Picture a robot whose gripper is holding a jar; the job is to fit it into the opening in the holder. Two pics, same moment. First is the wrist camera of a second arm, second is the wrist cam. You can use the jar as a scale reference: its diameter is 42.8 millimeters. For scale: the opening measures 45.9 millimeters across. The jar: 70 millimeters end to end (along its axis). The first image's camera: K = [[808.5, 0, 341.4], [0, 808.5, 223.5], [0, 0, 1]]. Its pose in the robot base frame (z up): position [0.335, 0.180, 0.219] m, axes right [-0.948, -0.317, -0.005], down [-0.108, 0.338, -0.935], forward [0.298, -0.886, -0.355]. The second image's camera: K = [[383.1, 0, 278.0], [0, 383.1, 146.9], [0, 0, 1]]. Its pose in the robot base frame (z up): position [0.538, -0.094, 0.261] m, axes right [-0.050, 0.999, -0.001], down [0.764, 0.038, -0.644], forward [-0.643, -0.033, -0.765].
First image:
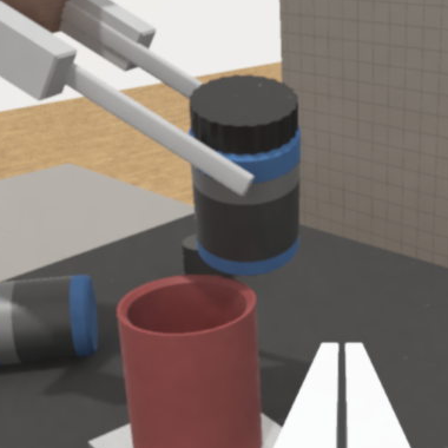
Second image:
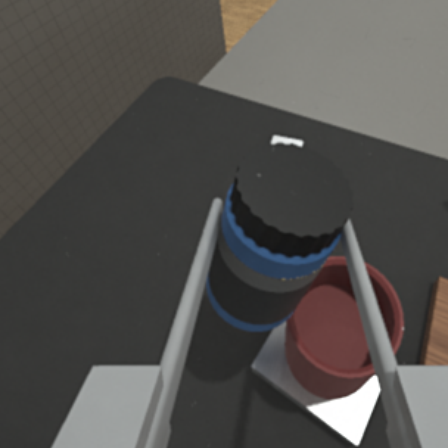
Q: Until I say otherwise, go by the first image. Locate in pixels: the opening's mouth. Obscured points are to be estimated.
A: (187, 302)
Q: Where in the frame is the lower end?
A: (248, 246)
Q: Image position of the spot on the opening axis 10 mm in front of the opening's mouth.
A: (185, 279)
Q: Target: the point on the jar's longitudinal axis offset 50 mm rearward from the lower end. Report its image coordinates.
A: (245, 145)
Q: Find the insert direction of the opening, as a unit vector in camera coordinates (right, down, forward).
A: [0.01, 0.93, 0.35]
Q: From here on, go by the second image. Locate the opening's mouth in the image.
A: (344, 311)
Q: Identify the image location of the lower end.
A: (253, 284)
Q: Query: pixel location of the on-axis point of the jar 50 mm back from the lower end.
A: (281, 219)
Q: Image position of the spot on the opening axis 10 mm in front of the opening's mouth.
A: (347, 303)
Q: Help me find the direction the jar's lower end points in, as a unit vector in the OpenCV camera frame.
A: [-0.25, 0.71, 0.66]
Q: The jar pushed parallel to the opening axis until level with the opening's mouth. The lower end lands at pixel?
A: (254, 290)
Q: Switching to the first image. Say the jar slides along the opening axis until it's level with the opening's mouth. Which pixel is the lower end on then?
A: (249, 263)
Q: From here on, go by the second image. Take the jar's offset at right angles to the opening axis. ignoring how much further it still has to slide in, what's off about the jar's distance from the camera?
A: it's too far
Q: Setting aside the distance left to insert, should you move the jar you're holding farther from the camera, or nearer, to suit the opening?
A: Nearer
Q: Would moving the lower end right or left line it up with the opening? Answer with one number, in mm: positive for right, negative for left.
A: +42
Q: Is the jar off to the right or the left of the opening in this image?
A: The left
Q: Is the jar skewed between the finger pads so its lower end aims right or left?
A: Left
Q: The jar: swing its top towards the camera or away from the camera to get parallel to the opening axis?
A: Towards
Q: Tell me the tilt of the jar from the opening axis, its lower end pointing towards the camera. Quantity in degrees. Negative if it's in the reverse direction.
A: +9.4
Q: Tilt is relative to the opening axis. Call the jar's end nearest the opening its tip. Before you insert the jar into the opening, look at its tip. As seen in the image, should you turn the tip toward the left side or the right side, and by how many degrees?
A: The right side, 13.2 degrees
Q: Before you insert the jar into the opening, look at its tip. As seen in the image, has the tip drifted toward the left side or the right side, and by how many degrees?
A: The left side, 13.2 degrees
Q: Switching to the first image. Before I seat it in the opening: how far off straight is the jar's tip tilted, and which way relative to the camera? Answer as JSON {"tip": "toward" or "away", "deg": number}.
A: {"tip": "away", "deg": 16.1}
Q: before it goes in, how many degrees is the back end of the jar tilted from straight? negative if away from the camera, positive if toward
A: +16.1°
